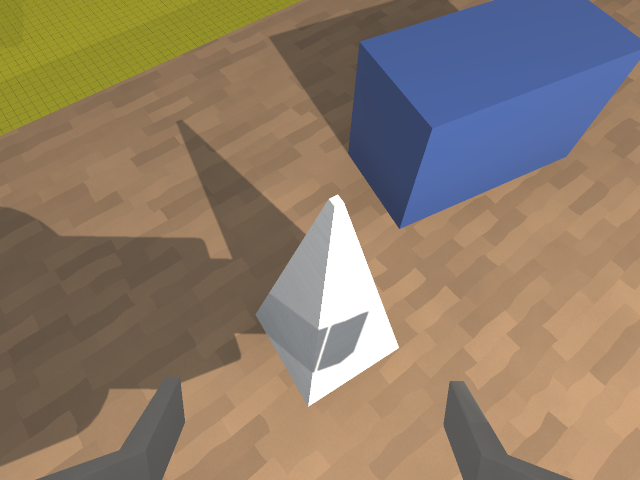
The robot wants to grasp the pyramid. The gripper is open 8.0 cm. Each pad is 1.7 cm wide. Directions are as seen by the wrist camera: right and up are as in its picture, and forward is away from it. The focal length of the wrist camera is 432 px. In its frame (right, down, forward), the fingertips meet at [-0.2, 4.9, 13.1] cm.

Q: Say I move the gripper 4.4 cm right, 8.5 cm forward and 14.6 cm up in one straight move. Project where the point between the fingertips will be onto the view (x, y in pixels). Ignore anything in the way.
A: [405, 47]

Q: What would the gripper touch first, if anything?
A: The pyramid

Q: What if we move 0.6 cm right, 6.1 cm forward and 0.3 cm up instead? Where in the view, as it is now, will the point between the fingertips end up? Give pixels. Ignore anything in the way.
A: [330, 344]

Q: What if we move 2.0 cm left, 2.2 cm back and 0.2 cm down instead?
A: [235, 442]

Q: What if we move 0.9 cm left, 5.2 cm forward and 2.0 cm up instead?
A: [295, 309]

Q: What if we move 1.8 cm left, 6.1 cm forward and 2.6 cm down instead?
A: [276, 409]

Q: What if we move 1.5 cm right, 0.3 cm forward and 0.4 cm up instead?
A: [362, 384]

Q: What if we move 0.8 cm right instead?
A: [341, 402]

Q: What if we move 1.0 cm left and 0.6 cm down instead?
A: [282, 423]

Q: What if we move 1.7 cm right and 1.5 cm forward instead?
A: [364, 385]
